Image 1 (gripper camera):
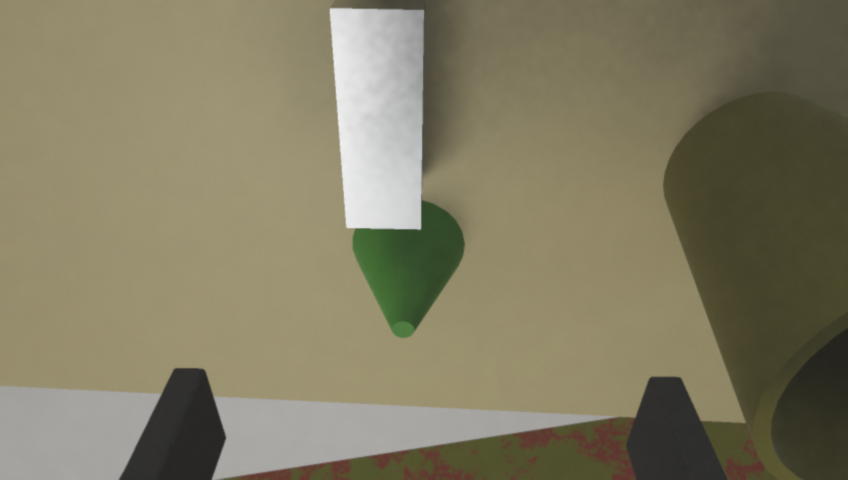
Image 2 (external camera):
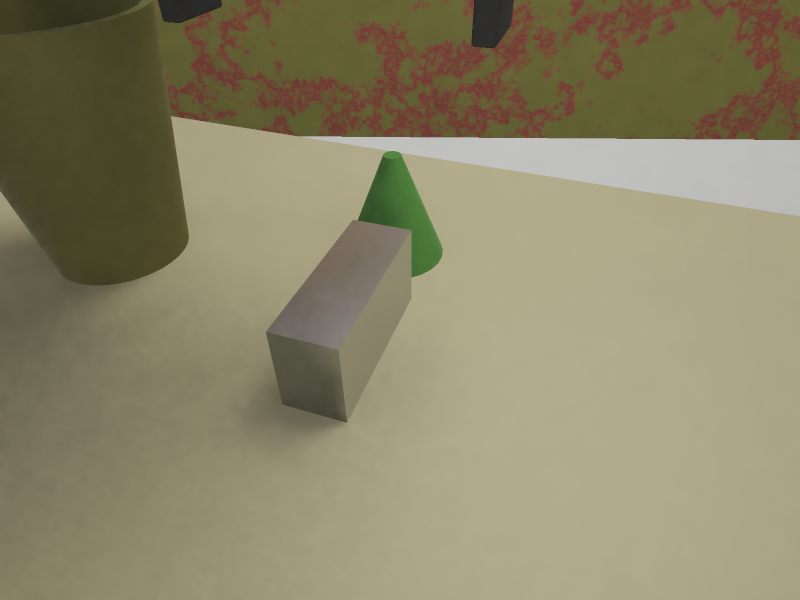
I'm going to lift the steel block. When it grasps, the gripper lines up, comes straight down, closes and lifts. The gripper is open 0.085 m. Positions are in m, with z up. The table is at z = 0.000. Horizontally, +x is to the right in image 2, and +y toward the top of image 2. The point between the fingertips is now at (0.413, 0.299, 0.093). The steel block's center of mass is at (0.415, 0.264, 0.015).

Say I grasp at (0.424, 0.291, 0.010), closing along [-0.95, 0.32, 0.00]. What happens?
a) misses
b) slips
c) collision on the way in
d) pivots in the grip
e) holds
e
